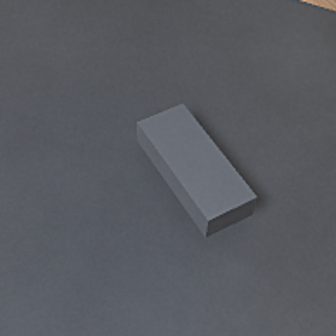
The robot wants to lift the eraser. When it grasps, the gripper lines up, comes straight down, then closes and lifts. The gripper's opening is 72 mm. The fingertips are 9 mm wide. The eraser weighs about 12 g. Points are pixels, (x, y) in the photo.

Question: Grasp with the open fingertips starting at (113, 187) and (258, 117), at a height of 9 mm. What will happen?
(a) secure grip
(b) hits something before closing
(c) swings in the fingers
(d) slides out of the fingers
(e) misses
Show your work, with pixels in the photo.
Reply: Way in: clear.
The fingers overlap it by 3 mm from their tips.
Width at the pads: 22 mm
Once gripped, the pads press on it head-on.
Weight: about 12 g
Center of mass: (193, 167), 6 mm horizontally from the middle of where it's gripped
The pads can hold that.
Answer: a
